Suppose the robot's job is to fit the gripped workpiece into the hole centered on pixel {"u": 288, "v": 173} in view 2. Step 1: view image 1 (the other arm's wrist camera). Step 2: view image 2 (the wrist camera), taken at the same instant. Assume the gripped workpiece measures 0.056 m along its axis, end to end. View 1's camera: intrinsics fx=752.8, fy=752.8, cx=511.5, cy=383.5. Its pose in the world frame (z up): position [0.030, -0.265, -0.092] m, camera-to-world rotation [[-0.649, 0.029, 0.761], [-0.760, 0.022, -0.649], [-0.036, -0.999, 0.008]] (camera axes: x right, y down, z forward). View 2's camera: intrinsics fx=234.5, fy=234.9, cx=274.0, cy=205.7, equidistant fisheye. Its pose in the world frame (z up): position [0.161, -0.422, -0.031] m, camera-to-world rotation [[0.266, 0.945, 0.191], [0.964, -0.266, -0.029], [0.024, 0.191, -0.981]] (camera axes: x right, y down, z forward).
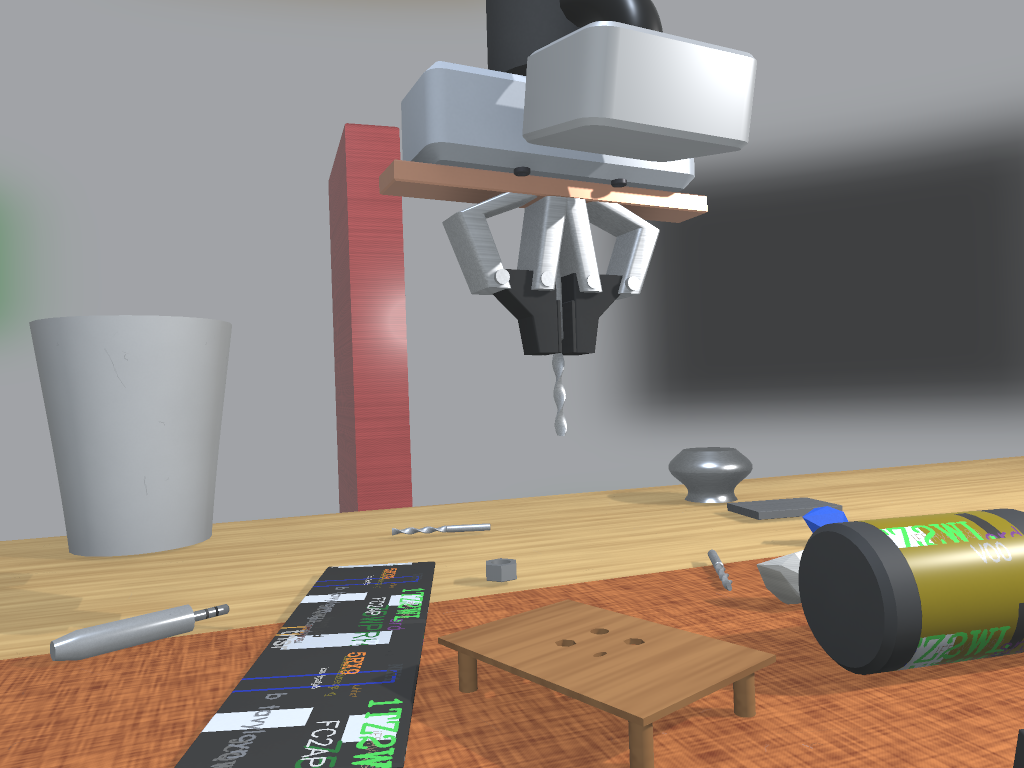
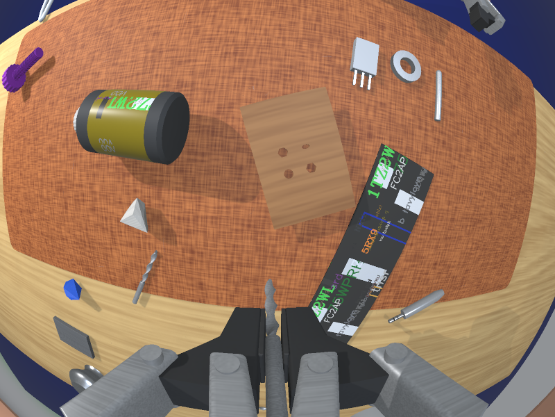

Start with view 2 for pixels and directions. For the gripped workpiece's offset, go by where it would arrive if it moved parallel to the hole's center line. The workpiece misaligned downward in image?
Yes
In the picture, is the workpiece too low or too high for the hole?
It's too low in the picture.
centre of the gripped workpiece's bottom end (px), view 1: (561, 435)
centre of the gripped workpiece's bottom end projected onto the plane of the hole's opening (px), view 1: (567, 594)
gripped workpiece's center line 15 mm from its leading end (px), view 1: (559, 388)
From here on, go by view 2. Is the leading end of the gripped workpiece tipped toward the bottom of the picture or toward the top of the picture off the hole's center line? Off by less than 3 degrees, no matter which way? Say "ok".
ok
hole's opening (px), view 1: (599, 631)
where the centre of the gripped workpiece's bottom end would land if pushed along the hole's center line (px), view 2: (269, 239)
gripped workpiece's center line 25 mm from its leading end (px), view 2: (272, 325)
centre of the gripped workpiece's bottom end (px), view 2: (270, 283)
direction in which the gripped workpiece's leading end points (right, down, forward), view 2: [-0.04, -0.17, 0.98]
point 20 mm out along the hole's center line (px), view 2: (292, 176)
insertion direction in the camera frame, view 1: [0.04, 1.00, -0.01]
